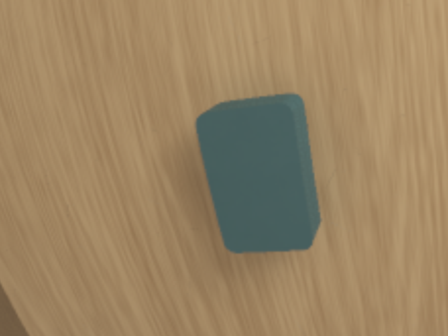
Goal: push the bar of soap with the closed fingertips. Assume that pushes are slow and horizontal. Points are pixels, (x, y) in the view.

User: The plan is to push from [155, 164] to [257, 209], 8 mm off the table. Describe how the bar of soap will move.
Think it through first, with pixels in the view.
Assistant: In the view, it goes mostly right.
The center of mass is at [261, 175].
The push's line passes below the center of mass.
Pushing right, below the center of mass, turns it counterclockwise.
Answer: It slides, and turns counterclockwise by about 30° (seen from above).
